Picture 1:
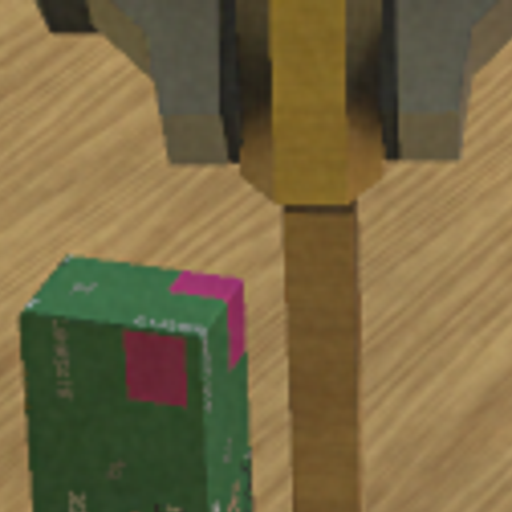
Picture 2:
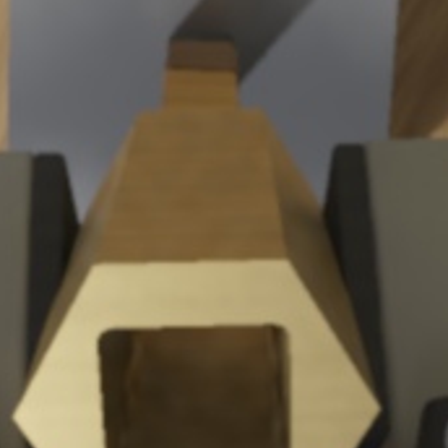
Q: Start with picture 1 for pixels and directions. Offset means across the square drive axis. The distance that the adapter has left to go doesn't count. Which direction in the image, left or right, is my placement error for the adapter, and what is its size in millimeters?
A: Left, 1 mm
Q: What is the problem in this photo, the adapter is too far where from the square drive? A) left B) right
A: A
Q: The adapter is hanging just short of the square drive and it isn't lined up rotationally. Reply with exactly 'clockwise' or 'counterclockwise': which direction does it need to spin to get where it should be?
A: clockwise
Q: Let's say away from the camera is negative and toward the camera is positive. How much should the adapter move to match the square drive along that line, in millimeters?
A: -5 mm
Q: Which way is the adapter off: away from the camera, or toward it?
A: toward
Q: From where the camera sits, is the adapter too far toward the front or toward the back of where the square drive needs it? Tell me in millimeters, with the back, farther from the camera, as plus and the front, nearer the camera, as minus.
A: -5 mm
